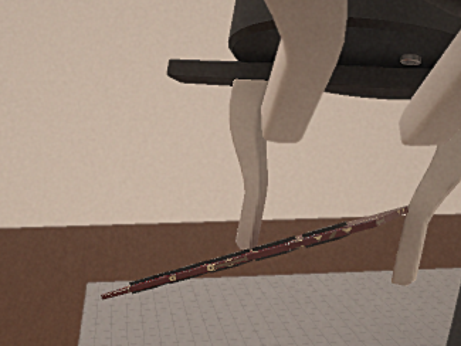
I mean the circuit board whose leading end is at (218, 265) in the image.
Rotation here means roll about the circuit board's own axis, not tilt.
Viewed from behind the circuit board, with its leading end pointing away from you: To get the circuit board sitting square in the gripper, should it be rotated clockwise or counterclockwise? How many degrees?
Counterclockwise, 26°

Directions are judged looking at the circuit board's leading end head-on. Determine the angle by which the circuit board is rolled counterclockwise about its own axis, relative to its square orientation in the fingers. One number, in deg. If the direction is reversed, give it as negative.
26

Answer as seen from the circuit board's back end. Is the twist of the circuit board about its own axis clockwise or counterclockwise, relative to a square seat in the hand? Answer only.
Clockwise

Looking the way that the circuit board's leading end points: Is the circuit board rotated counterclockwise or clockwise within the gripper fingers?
Clockwise
